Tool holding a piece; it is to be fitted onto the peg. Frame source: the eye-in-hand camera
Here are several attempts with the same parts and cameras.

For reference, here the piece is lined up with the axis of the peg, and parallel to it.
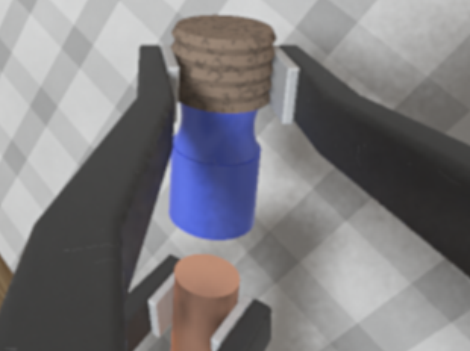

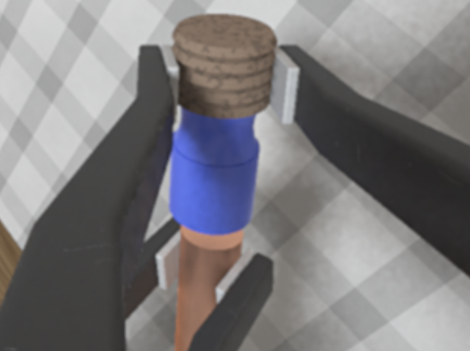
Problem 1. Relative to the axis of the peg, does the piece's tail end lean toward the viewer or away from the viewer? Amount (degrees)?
Toward, 4.4 deg

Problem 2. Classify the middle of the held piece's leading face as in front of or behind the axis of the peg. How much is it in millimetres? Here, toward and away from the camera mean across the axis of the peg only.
In front, 6.0 mm

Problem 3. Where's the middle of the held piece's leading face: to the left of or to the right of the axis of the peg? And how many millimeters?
Left, 0.8 mm

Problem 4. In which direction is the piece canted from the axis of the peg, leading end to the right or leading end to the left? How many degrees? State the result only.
Left, 0.5 deg

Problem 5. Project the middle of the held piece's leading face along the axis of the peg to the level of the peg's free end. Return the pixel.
(207, 244)

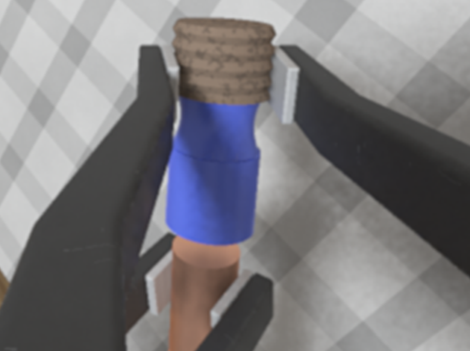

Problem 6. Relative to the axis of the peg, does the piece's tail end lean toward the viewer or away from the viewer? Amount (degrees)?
Away, 5.6 deg

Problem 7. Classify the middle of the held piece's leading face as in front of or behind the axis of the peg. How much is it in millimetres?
In front, 3.3 mm

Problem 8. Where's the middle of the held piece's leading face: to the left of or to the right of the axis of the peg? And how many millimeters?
Right, 0.3 mm

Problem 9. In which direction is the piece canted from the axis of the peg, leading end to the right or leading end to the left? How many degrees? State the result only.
Left, 1.1 deg

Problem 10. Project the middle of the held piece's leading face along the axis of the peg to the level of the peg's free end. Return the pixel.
(206, 256)

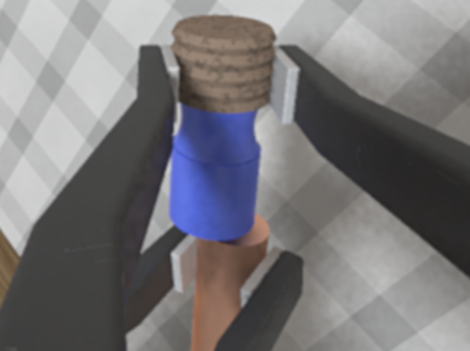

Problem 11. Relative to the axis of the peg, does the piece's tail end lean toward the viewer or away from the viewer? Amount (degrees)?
0.0 deg

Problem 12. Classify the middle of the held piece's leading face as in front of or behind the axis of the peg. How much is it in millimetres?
Behind, 2.3 mm

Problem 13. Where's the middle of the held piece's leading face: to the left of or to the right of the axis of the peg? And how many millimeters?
Left, 5.3 mm

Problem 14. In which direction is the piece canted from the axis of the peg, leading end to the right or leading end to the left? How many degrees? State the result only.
0.0 deg

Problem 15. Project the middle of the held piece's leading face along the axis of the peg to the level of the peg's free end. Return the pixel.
(210, 216)

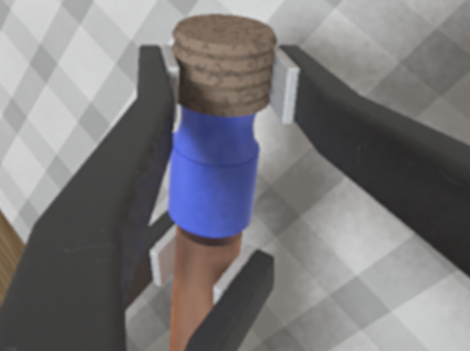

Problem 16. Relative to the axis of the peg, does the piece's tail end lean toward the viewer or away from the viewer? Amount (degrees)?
0.0 deg

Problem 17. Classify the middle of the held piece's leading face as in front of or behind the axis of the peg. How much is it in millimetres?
Behind, 0.2 mm

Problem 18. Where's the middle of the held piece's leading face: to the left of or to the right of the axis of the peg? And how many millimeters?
Left, 0.3 mm

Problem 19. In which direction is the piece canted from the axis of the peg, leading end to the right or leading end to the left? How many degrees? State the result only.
0.0 deg

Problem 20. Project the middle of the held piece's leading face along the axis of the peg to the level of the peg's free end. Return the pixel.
(208, 223)

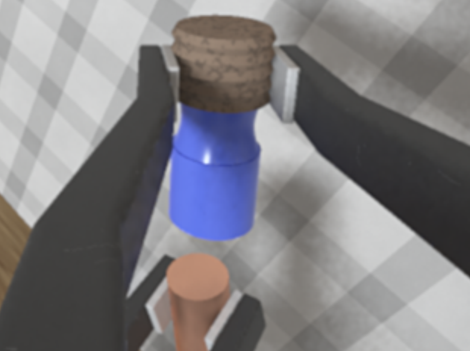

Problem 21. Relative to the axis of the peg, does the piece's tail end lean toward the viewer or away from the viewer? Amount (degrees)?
Away, 6.7 deg

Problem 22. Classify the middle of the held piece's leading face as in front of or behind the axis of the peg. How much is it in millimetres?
In front, 2.9 mm

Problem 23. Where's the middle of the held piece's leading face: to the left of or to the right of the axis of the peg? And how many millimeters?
Right, 4.7 mm

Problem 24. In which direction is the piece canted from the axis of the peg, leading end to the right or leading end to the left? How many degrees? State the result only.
Left, 7.9 deg

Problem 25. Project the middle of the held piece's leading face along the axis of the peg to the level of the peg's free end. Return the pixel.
(217, 283)

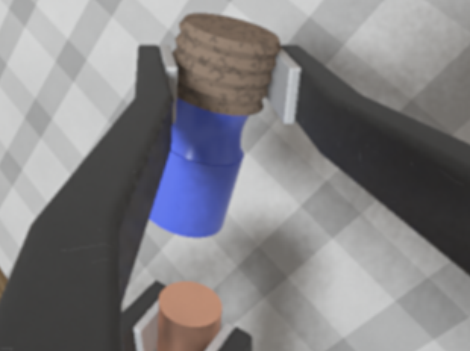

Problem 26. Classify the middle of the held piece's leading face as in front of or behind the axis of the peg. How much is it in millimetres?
In front, 0.7 mm

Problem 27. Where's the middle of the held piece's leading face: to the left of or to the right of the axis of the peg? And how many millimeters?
Left, 3.2 mm

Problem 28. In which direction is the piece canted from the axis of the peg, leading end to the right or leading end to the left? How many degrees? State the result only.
Left, 10.4 deg

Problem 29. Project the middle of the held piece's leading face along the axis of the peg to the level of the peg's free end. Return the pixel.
(177, 303)

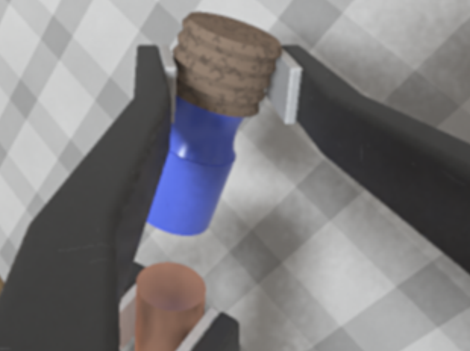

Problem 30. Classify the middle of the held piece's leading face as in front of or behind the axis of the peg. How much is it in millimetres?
Behind, 10.3 mm

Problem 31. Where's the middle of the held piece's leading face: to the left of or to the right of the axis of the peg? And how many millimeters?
Left, 1.2 mm

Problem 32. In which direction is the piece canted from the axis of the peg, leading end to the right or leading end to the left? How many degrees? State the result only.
Left, 14.8 deg

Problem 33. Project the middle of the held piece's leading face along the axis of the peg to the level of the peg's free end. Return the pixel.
(167, 255)
